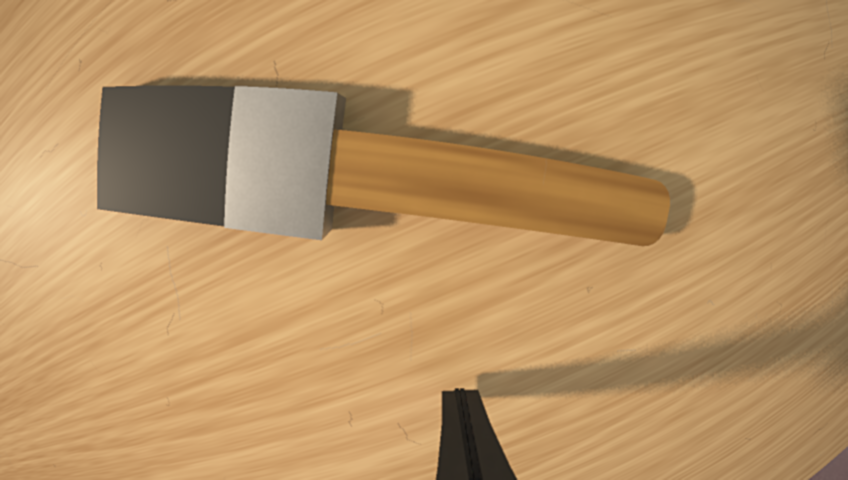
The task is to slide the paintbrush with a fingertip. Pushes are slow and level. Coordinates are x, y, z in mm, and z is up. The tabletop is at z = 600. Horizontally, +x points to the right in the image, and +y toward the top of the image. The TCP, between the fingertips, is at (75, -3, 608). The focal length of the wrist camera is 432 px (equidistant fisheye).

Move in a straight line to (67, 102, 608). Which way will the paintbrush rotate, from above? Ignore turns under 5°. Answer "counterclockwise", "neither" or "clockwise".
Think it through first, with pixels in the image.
The push goes from (459, 399) to (435, 9).
In the image, it goes mostly up.
The center of mass is at (326, 165).
The push's line passes right of the center of mass.
Pushing up, right of the center of mass, turns it counterclockwise.
Answer: counterclockwise

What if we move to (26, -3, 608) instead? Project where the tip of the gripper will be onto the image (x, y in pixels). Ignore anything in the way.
(293, 396)

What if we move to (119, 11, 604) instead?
(604, 343)
